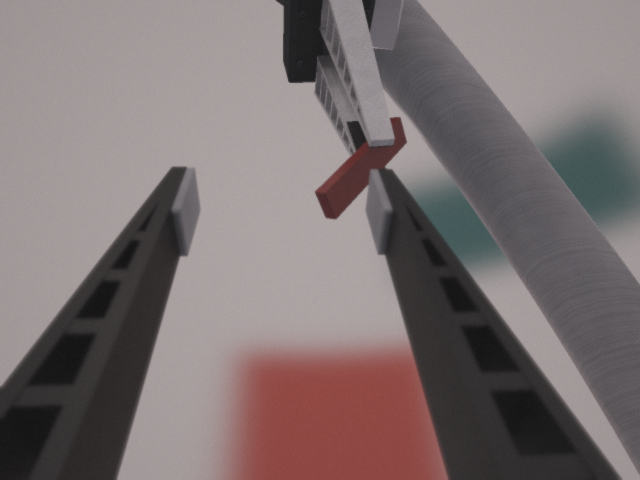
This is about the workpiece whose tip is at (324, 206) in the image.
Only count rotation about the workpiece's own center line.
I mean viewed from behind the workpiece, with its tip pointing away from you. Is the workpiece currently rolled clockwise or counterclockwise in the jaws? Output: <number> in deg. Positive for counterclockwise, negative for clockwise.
-31
